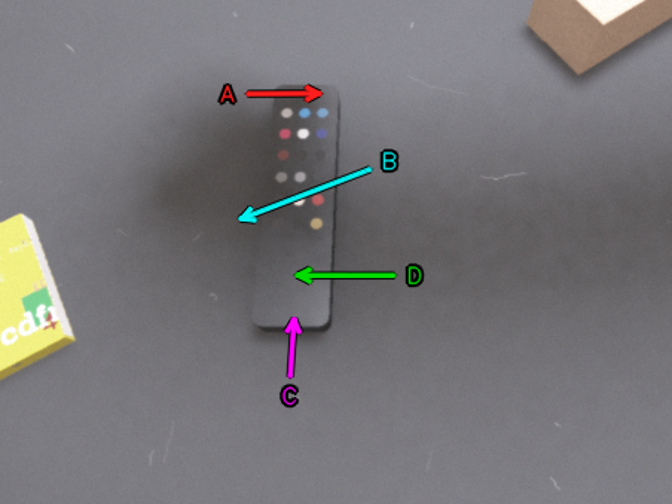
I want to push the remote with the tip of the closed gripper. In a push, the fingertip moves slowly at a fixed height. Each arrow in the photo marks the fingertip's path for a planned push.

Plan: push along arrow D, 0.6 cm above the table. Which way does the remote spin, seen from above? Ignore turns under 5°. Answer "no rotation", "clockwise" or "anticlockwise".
clockwise
